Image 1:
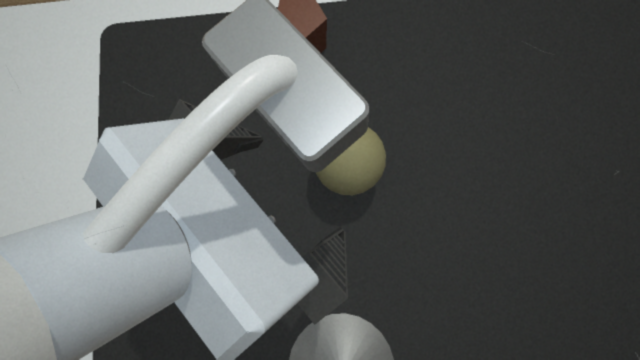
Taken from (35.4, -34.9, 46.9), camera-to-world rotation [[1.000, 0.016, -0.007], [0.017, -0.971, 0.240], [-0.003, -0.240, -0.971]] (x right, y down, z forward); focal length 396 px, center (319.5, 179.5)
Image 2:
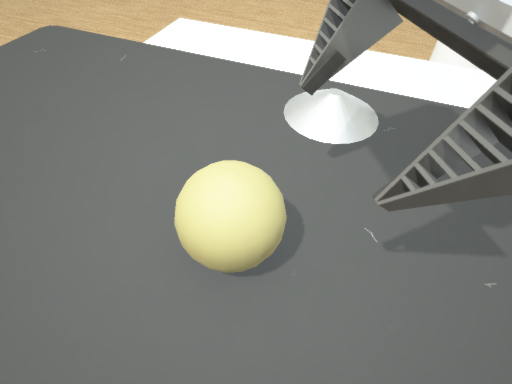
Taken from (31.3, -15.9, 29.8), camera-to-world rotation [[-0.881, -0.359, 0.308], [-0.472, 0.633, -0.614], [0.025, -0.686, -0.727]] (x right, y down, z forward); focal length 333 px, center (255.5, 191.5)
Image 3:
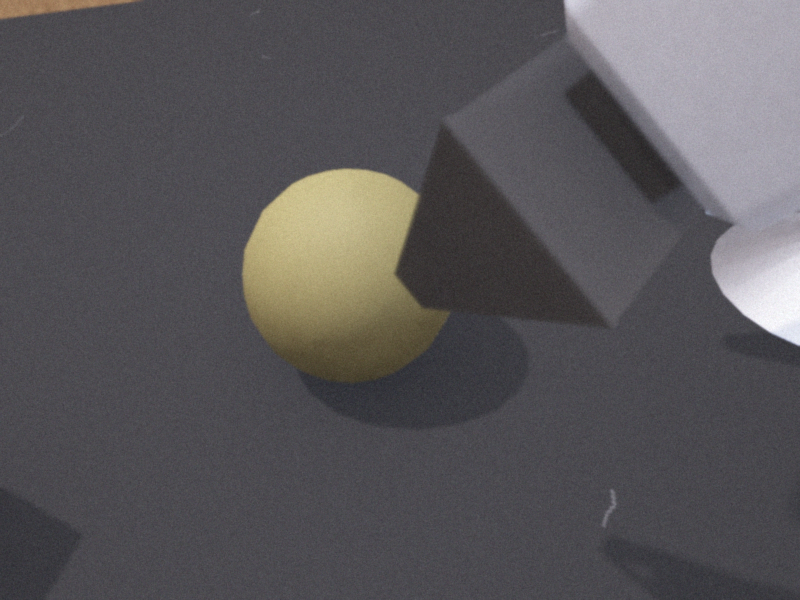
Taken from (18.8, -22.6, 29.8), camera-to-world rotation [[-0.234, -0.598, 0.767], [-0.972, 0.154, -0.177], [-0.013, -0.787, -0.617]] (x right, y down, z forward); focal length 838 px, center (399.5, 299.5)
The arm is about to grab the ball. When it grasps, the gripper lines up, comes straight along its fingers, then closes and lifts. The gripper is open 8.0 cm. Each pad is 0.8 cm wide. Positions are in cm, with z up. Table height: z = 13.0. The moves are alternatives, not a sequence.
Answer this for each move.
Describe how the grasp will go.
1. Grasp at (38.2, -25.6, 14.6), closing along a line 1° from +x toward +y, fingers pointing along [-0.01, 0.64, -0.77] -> It's held firmly, and lifts cleanly.
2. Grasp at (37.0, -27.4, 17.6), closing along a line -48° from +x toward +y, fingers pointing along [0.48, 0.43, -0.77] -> It slips out as the fingers close.
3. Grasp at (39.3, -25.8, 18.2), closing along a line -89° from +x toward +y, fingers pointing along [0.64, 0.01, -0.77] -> It slips out of the fingers as they lift.
